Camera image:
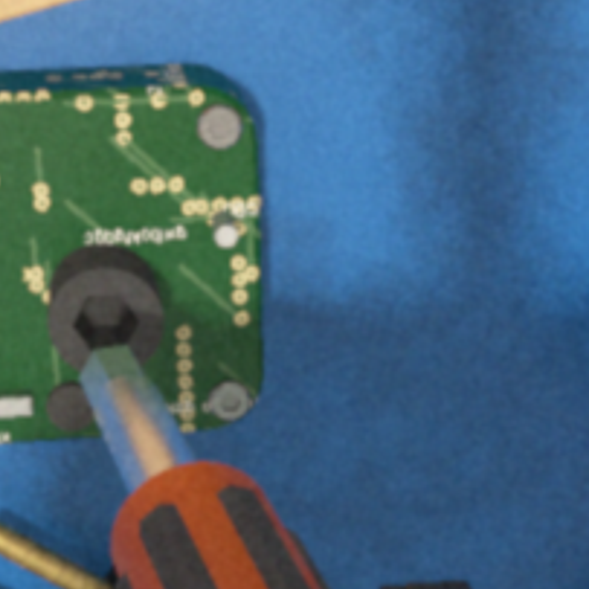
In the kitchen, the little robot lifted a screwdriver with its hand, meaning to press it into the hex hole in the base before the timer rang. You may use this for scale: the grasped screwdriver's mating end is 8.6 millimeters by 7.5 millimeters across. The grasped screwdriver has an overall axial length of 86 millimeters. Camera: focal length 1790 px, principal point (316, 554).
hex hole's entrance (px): (106, 323)
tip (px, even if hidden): (111, 372)
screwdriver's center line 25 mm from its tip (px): (155, 461)
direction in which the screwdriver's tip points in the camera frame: [-0.30, -0.50, 0.81]
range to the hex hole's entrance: 25.3 cm
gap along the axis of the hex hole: 2.0 cm
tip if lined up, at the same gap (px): (111, 378)
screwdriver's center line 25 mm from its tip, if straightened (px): (118, 452)
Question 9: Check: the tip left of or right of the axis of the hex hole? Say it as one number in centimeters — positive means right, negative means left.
0.0
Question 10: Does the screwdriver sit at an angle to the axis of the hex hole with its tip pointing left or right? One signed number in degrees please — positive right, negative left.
-10
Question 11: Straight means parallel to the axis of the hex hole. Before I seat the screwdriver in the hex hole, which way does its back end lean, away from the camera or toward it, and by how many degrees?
Away from the camera, by 4 degrees.
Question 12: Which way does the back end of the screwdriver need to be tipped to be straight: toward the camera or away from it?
The back end needs to be tipped toward the camera.
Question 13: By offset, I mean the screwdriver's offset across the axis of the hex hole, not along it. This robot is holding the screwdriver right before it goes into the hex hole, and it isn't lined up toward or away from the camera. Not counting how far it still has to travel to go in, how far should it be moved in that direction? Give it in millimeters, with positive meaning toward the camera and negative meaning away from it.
-1 mm
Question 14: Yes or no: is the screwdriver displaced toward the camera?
Yes
